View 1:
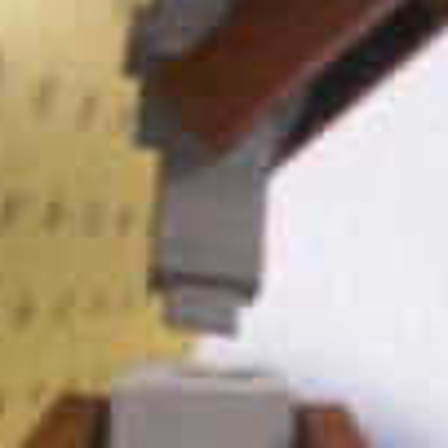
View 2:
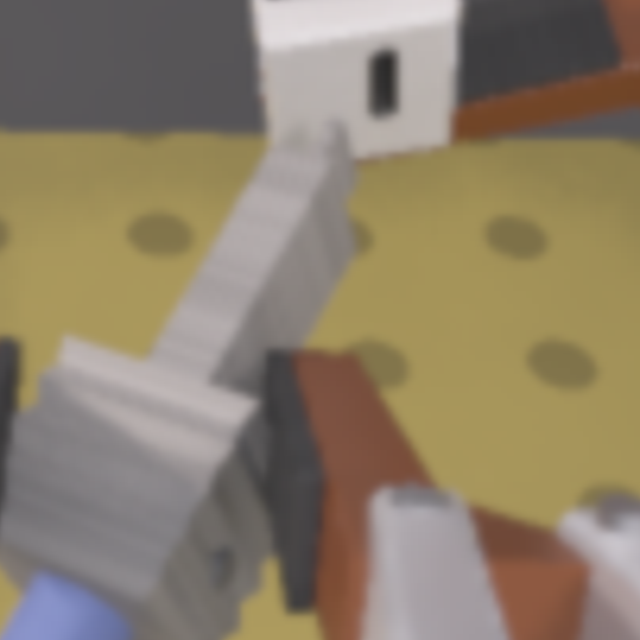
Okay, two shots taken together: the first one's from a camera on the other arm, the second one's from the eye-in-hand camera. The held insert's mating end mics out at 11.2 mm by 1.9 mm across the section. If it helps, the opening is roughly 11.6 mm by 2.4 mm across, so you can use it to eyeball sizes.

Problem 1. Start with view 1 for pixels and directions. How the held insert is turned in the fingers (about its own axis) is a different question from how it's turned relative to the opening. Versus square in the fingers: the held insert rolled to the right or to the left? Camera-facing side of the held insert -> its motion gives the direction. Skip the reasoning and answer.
Right
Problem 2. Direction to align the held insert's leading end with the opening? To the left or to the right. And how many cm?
0.3 cm right
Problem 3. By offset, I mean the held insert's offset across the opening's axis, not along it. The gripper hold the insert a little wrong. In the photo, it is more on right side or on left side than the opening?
Left side
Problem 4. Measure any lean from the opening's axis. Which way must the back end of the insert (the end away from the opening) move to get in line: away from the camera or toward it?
Toward it
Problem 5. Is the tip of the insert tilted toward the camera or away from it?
toward
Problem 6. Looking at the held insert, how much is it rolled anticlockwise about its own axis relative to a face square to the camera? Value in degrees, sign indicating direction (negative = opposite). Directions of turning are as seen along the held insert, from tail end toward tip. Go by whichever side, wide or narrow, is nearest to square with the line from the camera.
8
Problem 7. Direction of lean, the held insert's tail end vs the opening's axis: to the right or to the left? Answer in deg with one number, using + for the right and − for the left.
1
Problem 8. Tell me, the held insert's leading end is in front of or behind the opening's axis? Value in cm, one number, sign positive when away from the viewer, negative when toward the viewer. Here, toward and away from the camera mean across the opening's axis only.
0.5
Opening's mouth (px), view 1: (218, 374)
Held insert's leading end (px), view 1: (200, 331)
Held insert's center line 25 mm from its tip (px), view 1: (211, 182)
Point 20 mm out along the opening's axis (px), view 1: (225, 228)
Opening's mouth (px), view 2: (384, 84)
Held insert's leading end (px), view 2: (344, 148)
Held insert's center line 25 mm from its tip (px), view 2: (241, 330)
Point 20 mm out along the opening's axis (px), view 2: (409, 242)
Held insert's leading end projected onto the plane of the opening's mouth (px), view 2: (338, 107)
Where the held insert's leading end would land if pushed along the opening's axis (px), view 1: (199, 368)
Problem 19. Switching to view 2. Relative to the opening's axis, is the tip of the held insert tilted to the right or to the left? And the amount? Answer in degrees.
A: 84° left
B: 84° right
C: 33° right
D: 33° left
C
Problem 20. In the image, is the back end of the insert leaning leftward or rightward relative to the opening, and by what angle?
Leftward, 33°
